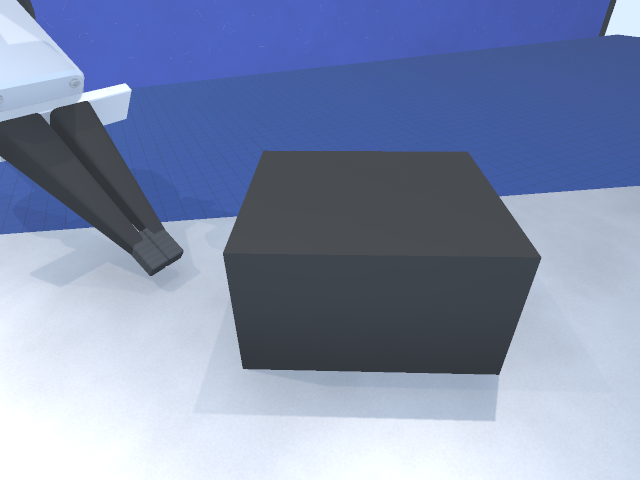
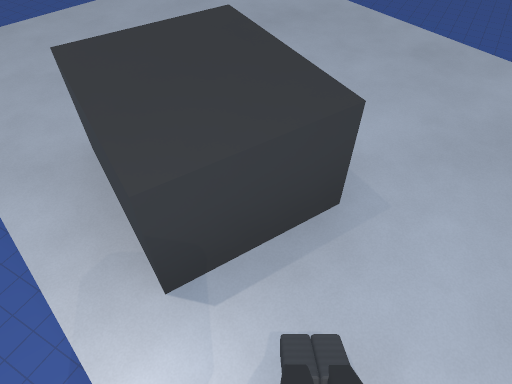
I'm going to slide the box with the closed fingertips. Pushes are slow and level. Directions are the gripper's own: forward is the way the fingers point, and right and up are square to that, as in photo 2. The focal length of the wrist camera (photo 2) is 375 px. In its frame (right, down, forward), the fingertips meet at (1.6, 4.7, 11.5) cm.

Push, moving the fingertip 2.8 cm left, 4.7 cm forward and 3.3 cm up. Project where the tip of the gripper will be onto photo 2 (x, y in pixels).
(227, 200)

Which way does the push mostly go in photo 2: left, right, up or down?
up

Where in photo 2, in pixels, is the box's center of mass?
(201, 129)

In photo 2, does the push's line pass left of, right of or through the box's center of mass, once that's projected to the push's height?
Through it

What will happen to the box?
It slides along with almost no turn.

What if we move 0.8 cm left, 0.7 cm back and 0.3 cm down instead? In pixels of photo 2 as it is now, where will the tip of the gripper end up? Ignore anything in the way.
(284, 368)

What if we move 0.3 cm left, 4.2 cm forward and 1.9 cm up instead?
(289, 240)

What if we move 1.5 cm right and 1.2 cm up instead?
(360, 308)
